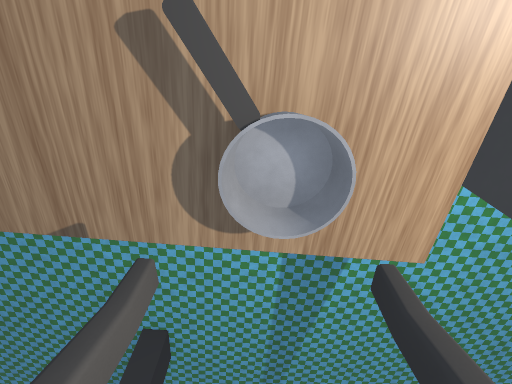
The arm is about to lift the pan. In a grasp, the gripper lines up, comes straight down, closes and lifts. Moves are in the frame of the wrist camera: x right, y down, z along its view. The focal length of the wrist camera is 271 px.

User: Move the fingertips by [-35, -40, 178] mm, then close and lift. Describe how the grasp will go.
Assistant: It swings in the fingers, since they grip too far from its center of mass.

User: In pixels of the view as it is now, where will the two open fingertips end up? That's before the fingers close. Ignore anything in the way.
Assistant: [184, 188] and [272, 190]

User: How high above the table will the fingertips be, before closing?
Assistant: 21 mm
